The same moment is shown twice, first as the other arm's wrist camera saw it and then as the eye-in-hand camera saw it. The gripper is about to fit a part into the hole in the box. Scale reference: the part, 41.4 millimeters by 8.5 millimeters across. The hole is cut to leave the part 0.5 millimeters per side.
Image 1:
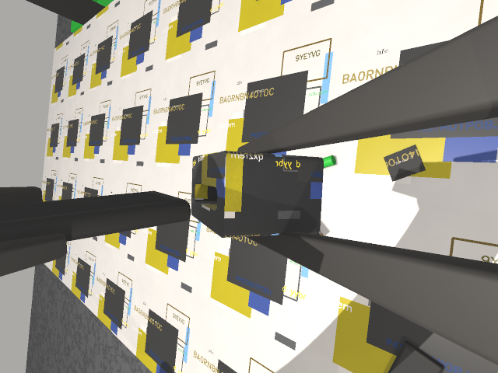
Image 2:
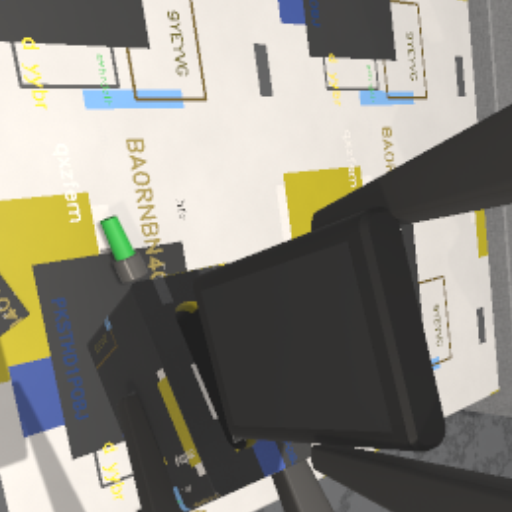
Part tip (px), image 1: [170, 204]
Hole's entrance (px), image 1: [204, 195]
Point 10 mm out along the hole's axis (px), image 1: [182, 194]
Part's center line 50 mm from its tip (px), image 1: [30, 222]
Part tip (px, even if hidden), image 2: [224, 355]
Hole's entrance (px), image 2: [216, 373]
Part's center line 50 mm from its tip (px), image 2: [334, 339]
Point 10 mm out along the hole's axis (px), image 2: [232, 361]
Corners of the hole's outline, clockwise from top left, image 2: [170, 305], [201, 298], [262, 441], [232, 453]
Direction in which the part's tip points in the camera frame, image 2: [-0.56, 0.07, 0.83]
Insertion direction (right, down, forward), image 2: [-0.54, 0.34, 0.77]
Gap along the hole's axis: 14.7 mm
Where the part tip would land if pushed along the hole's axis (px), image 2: [201, 374]
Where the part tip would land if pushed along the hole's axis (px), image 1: [203, 203]
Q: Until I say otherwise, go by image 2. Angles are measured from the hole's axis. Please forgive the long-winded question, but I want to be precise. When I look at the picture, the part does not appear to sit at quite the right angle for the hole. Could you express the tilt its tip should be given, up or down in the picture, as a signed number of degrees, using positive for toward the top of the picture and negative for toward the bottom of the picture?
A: -15.7°
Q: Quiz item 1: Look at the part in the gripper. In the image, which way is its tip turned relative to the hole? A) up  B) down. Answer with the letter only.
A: A
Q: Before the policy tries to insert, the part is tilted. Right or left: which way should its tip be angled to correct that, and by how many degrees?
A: Right, 2.5 degrees
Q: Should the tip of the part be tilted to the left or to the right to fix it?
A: The tip should be tilted to the right.
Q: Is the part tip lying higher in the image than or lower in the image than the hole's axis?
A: Lower
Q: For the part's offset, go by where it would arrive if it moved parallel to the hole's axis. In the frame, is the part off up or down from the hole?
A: down
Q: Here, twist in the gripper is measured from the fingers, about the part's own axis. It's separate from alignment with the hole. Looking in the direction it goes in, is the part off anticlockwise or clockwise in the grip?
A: anticlockwise
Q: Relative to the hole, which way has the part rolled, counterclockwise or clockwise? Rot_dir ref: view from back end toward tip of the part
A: Clockwise
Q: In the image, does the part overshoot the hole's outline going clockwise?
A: Yes.
